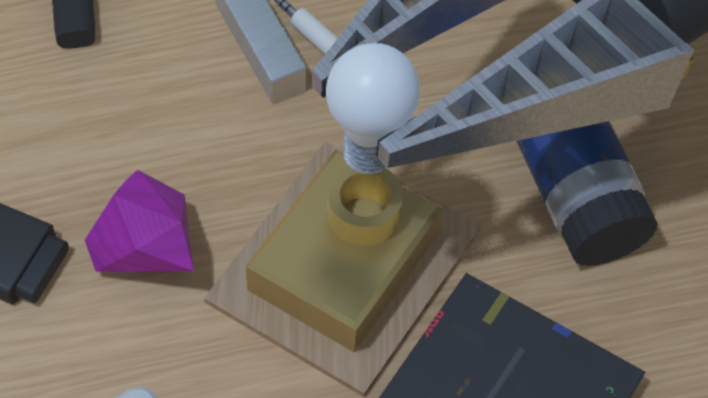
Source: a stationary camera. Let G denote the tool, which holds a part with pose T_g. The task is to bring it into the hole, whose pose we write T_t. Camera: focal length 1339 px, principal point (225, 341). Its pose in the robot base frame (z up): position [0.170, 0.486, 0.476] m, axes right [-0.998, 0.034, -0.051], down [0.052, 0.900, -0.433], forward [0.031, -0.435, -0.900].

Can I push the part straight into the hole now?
Yes. It's lined up and straight, so guide it straight in.
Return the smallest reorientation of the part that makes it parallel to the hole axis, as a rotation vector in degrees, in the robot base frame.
[0, 0, 0]
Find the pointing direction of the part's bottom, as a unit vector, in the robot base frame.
[0.00, 0.00, -1.00]
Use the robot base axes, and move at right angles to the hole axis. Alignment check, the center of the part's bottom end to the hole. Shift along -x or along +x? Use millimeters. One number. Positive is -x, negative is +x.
0
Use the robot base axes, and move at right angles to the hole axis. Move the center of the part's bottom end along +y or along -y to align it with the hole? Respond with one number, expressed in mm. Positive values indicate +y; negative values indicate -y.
0
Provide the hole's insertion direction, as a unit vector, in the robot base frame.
[0.00, 0.00, -1.00]
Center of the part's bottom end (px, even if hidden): (367, 154)
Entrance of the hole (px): (365, 194)
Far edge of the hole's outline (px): (367, 173)
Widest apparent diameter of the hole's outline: 51 px
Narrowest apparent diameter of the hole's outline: 43 px
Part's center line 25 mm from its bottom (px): (371, 111)
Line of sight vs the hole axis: 32 degrees
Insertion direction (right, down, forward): [0.05, 0.43, 0.90]
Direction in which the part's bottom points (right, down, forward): [0.05, 0.43, 0.90]
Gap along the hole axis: 26 mm
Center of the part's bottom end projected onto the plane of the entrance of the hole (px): (364, 194)
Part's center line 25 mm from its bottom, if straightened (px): (371, 111)
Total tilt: 0 degrees
